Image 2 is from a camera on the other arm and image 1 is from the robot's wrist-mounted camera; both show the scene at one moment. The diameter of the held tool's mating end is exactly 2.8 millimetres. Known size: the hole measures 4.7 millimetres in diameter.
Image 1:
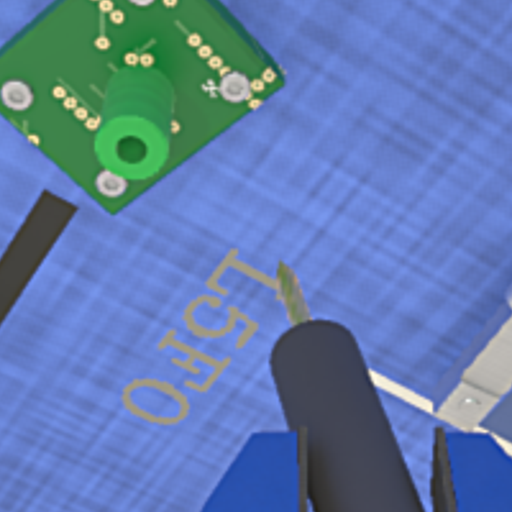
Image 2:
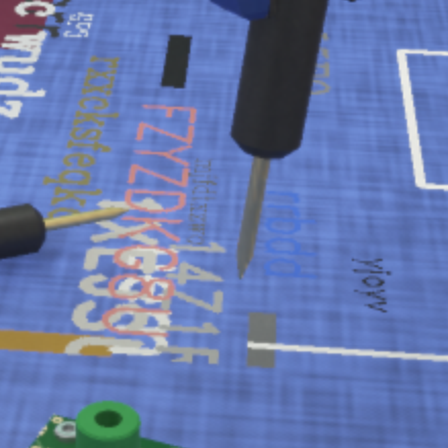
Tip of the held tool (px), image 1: [280, 261]
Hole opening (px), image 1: [131, 150]
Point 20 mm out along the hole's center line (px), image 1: [118, 227]
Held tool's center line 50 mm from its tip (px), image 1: [363, 496]
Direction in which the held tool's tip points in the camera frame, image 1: [-0.18, -0.59, 0.79]
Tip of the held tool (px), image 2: [240, 278]
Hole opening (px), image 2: [108, 418]
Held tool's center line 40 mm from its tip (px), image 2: [284, 34]
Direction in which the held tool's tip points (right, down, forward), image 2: [-0.13, 0.91, 0.39]
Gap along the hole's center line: 23.0 mm
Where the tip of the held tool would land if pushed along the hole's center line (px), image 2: [232, 394]
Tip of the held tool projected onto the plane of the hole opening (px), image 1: [280, 170]
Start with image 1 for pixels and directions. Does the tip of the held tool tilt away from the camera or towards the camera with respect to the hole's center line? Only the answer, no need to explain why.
Away
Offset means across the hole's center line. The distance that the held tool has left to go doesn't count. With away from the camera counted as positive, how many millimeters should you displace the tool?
-1.0 mm
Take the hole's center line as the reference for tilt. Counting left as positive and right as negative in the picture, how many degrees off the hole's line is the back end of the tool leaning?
-9.8°
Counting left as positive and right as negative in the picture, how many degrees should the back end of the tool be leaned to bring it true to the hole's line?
9.8°
